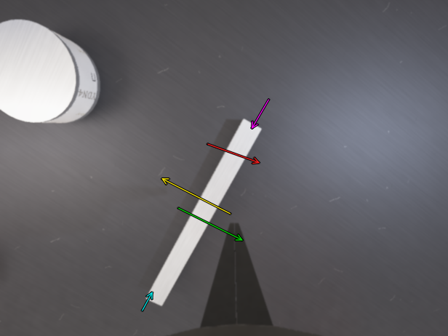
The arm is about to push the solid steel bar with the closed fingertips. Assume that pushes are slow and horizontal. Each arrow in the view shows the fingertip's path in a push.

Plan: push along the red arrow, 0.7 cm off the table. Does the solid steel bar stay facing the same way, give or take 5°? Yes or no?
No
